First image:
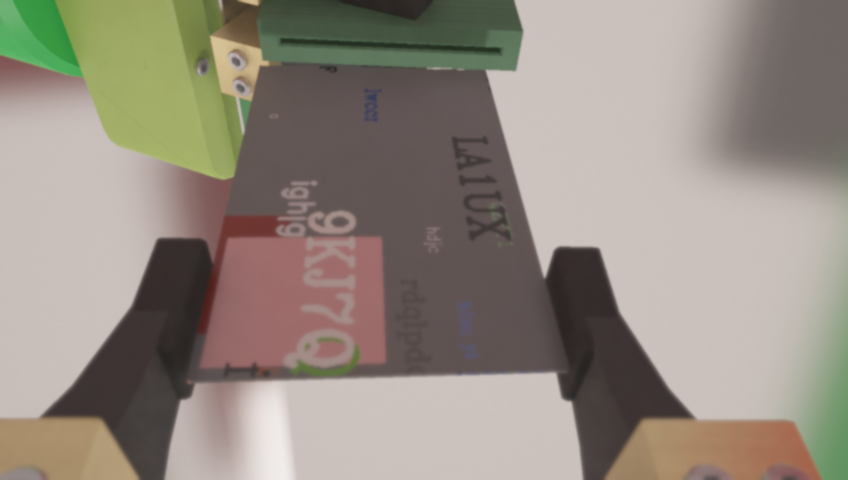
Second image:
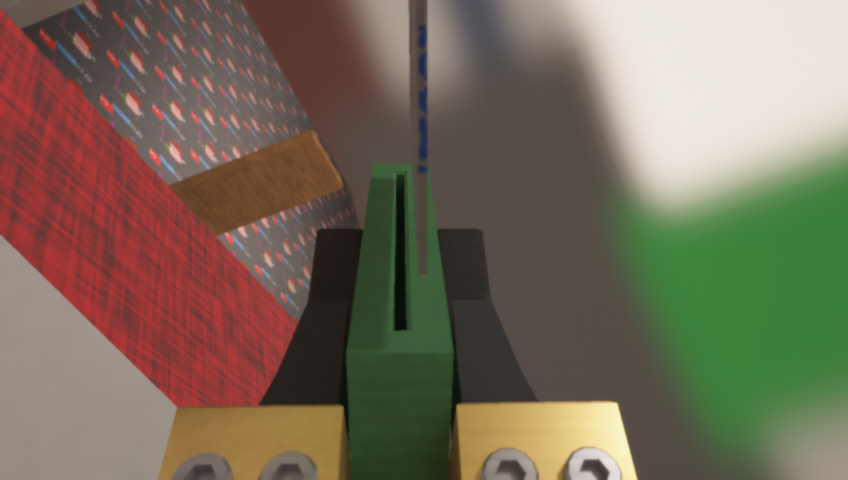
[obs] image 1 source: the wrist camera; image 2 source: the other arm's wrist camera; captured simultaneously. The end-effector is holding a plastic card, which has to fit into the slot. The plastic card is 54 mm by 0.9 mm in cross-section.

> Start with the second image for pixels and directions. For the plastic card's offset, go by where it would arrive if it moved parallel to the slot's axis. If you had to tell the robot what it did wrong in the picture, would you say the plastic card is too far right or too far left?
I'd say it's too far right.
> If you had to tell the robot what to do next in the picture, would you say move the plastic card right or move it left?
I'd say move it left.
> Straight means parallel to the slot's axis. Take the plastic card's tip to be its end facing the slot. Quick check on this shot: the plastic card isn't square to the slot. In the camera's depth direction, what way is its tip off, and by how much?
Toward the camera, 2°
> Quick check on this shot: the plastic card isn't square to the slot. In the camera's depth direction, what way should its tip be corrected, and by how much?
Away from the camera, 2°
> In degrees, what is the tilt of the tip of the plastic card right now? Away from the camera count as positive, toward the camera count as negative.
-2°
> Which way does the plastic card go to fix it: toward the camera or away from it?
Away from the camera, 3.9 mm.
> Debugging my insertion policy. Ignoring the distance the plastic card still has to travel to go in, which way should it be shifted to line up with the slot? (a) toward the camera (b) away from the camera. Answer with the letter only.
b
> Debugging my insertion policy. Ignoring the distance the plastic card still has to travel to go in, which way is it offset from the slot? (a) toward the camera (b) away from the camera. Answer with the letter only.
a
